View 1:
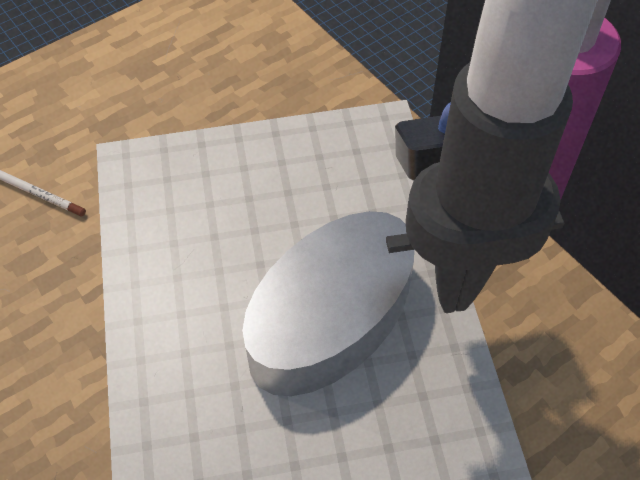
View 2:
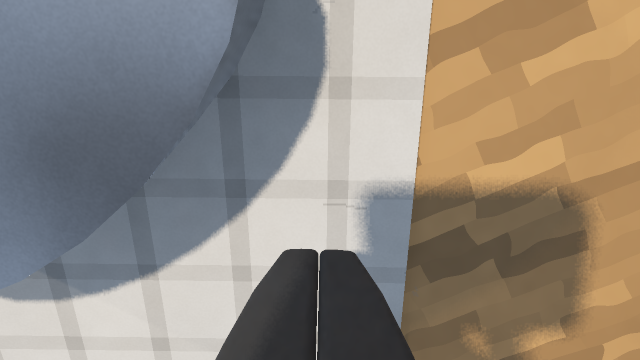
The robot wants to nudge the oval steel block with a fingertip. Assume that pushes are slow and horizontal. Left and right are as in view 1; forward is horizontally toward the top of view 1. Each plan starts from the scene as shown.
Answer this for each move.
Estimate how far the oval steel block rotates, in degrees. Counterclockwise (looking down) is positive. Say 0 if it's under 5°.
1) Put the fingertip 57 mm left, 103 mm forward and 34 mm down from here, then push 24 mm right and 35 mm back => -14
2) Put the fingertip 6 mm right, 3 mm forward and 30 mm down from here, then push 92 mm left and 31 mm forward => 17
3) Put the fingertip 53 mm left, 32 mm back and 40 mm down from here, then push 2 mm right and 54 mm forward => 20
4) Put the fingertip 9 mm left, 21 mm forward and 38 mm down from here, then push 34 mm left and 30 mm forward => 23
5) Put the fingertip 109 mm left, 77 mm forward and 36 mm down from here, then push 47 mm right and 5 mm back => -13
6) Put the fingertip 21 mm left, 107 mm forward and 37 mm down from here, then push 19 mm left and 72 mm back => -14
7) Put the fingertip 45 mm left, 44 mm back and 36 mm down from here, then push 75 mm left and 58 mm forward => -46
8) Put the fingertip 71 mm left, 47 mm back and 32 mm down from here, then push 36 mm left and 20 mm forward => -16
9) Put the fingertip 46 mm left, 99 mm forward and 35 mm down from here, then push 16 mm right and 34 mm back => -14
